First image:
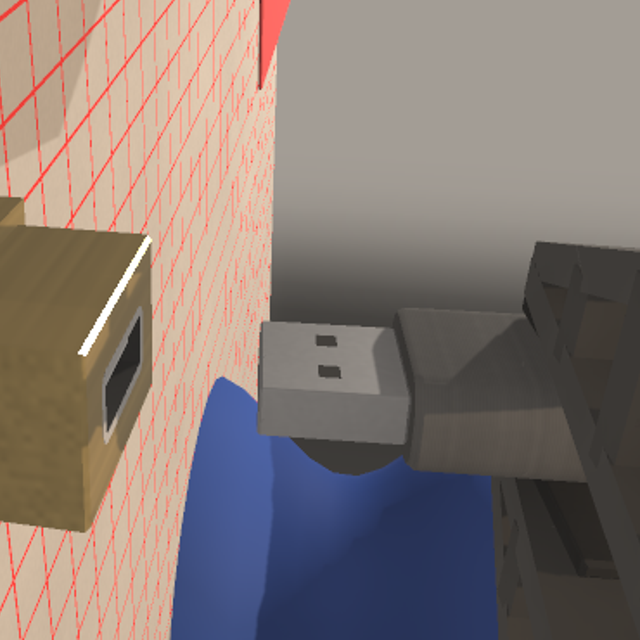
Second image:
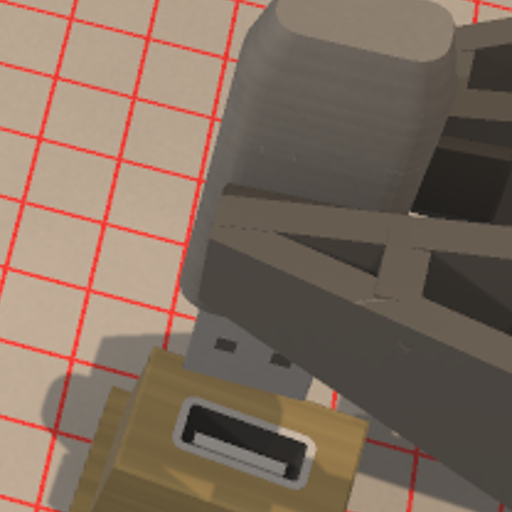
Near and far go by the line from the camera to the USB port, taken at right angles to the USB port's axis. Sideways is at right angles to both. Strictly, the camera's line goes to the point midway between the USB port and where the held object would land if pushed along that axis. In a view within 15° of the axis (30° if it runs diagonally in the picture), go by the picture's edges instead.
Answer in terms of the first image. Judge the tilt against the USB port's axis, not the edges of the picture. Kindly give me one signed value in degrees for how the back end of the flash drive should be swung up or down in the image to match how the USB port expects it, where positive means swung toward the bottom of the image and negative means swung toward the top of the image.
+2°
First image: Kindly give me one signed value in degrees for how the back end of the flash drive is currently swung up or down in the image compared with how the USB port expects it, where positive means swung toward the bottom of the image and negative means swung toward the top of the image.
-2°
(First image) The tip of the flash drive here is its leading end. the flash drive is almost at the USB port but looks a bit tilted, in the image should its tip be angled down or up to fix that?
its tip should be angled up.
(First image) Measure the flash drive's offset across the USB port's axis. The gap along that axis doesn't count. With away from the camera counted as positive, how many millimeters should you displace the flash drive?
-3 mm
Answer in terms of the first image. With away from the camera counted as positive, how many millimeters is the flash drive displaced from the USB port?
3 mm
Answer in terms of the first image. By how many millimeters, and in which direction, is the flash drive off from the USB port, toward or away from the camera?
3 mm away from the camera
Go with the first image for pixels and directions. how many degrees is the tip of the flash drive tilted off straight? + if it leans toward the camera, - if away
+6°
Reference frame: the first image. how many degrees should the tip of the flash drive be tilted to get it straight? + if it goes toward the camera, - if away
-6°
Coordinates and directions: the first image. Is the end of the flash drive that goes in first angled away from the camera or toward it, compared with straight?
toward
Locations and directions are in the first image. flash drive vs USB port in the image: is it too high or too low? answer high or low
high
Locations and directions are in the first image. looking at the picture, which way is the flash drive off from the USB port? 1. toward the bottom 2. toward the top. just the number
2
